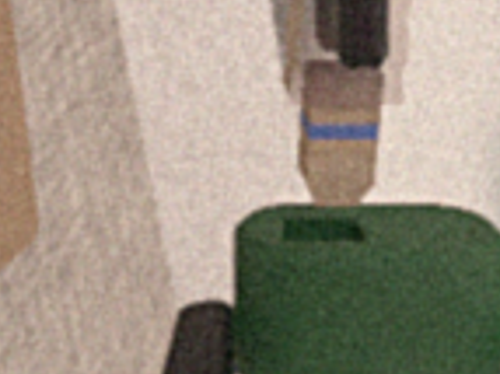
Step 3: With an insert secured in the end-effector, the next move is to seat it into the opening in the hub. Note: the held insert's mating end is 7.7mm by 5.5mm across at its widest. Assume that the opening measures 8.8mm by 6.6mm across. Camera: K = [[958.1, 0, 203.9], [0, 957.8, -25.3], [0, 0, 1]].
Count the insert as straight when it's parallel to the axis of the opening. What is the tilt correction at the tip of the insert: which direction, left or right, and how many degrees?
Right, 3°
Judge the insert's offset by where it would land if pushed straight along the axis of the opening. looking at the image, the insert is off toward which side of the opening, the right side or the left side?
the right side
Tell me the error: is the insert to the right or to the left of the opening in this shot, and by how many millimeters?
To the right, 1.2 millimeters
